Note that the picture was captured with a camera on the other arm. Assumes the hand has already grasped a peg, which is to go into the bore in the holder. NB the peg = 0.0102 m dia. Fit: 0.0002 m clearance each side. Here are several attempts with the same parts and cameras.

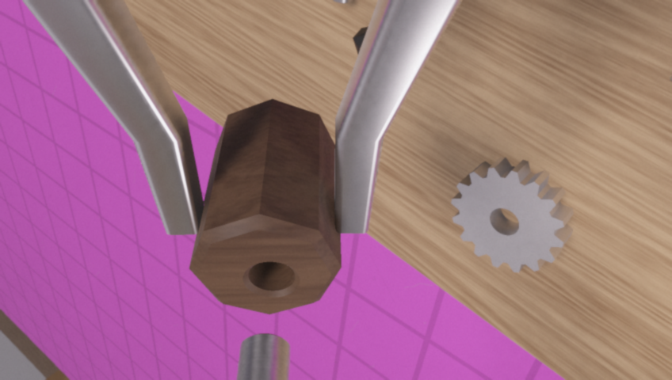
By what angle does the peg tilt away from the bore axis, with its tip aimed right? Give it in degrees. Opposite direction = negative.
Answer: 0.0
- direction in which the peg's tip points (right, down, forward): [-0.02, -0.68, 0.74]

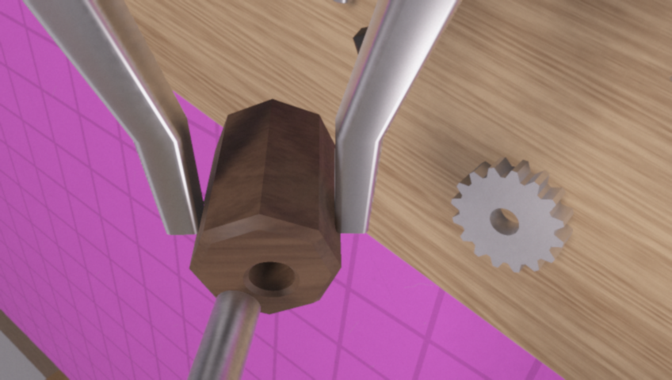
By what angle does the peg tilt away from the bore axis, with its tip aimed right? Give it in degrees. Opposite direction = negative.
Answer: +8.2
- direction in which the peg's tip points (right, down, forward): [0.12, -0.63, 0.77]

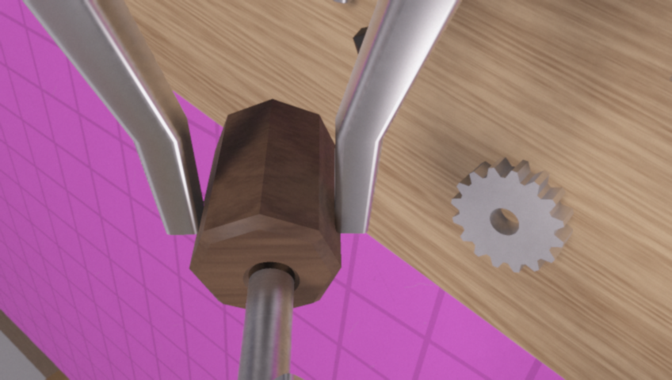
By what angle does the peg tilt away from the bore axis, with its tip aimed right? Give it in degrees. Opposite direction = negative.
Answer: -0.1
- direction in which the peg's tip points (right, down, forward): [-0.02, -0.68, 0.74]

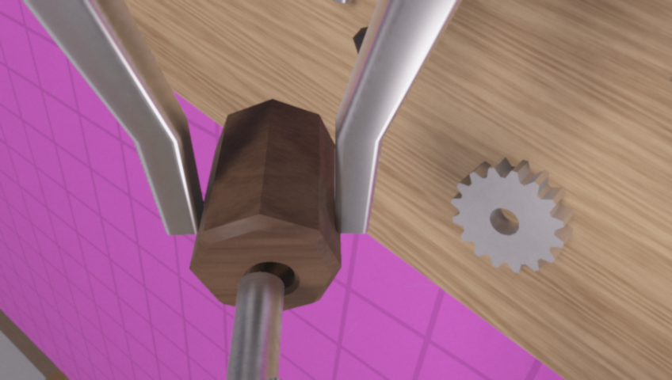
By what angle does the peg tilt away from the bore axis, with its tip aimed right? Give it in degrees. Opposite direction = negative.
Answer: -0.1
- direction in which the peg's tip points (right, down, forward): [-0.02, -0.68, 0.73]

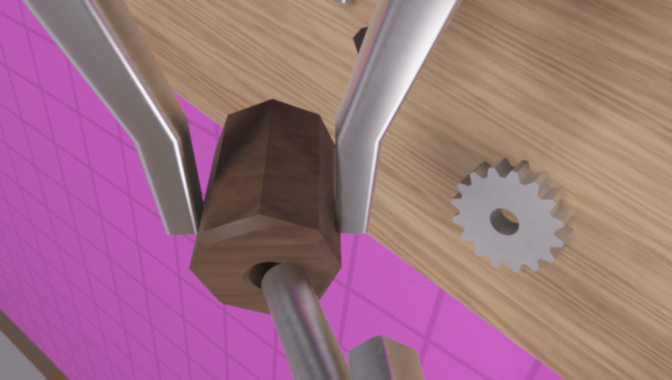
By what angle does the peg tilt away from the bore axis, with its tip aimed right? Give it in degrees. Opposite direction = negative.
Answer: -16.8
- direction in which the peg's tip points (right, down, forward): [-0.33, -0.50, 0.80]

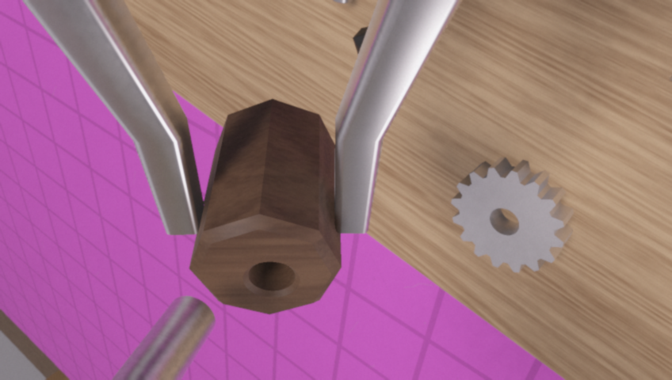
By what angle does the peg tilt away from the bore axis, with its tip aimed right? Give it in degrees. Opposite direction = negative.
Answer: +17.3
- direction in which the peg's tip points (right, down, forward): [0.23, -0.45, 0.86]

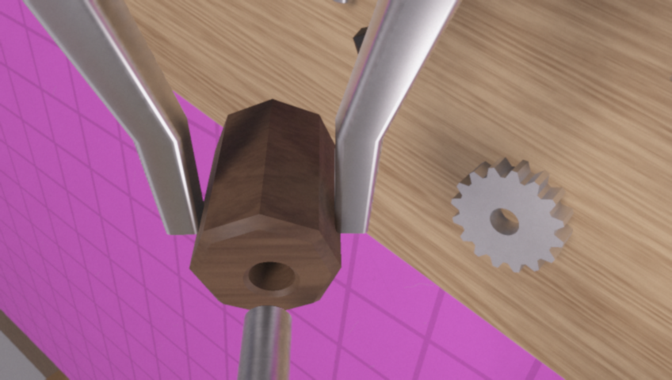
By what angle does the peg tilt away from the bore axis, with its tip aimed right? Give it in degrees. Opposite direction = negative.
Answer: 0.0
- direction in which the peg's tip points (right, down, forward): [-0.02, -0.68, 0.74]

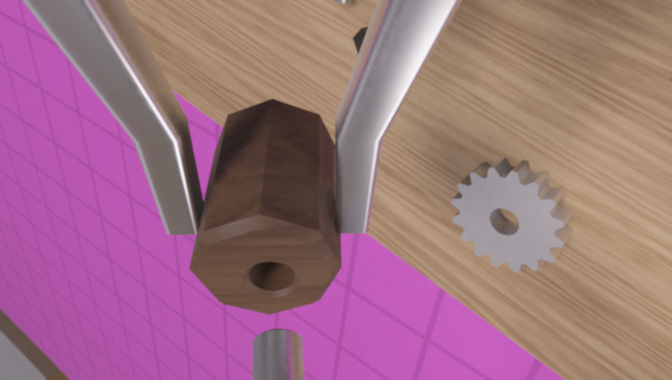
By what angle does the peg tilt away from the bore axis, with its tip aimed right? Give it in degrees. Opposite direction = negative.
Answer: -4.4
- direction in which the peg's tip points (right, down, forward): [-0.09, -0.73, 0.68]
